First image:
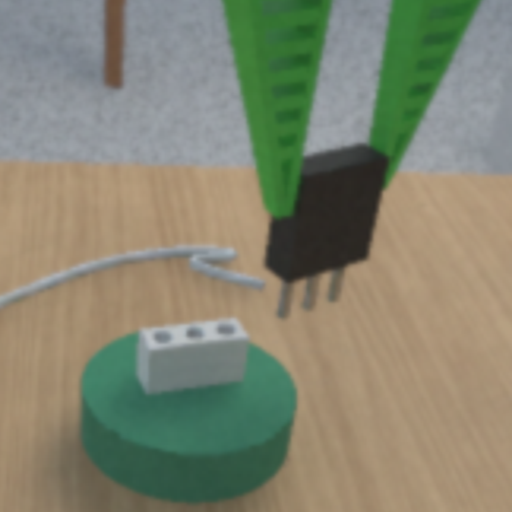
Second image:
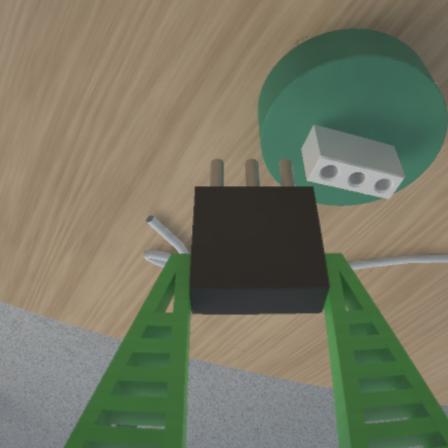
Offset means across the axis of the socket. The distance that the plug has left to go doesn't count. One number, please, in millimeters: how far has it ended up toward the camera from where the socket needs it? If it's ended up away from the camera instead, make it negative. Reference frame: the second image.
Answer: +15.0 mm
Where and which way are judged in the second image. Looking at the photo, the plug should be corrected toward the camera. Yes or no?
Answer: No
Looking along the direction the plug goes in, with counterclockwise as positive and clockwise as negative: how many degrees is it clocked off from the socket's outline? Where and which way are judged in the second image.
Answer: 16.1°
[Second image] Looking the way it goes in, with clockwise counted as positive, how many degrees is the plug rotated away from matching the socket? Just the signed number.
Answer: -16.1
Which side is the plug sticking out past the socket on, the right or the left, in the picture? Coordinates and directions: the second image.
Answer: left
